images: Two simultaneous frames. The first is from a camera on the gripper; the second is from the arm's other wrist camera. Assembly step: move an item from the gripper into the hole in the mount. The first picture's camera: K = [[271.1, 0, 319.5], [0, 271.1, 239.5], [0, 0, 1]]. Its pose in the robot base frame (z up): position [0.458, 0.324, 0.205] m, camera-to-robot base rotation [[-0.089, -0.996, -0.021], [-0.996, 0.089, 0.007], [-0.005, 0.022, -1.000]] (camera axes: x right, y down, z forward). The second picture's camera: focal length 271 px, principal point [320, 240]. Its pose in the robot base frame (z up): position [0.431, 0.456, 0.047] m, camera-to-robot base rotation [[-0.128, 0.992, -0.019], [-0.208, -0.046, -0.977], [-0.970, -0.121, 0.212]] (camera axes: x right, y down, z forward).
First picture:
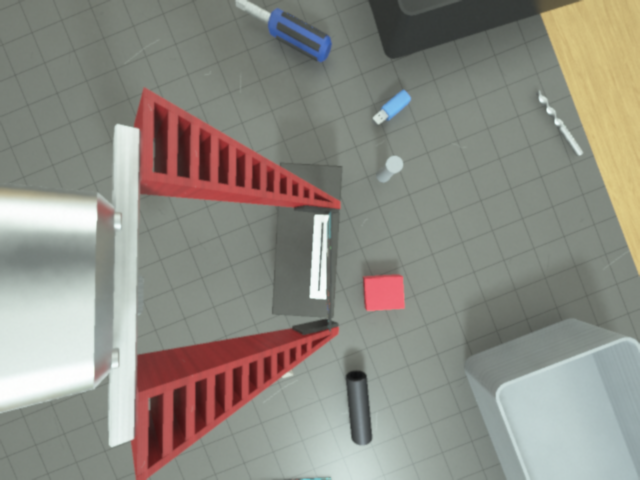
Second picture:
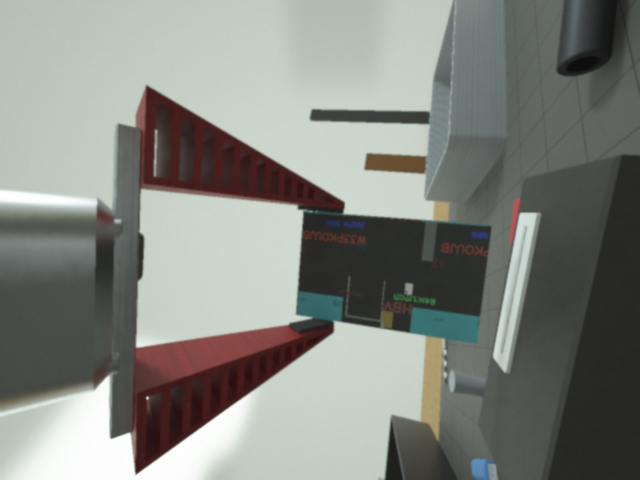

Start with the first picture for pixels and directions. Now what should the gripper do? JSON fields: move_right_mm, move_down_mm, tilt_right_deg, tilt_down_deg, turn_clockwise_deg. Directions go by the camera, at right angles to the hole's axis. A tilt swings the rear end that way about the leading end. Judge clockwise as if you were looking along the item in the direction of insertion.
{"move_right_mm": -4.6, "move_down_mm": -0.3, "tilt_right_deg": 0, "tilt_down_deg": 2, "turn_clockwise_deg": 3}
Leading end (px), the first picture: [326, 258]
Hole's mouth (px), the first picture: [320, 256]
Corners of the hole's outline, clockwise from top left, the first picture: [321, 223], [323, 223], [319, 290], [317, 290]
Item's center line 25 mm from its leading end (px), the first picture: [327, 260]
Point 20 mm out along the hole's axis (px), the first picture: [320, 259]
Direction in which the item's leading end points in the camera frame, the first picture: [0.00, 0.01, 1.00]
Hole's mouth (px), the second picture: [512, 291]
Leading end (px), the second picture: [484, 285]
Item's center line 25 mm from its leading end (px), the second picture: [424, 278]
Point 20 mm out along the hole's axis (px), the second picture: [461, 284]
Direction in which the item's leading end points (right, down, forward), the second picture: [0.97, 0.09, -0.22]
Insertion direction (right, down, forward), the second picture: [0.97, 0.12, -0.21]
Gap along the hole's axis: 10 mm
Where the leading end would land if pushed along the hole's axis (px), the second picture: [508, 288]
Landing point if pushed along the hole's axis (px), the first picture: [326, 257]

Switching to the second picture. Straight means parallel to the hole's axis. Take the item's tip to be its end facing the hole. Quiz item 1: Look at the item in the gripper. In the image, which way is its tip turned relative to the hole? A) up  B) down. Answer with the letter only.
A
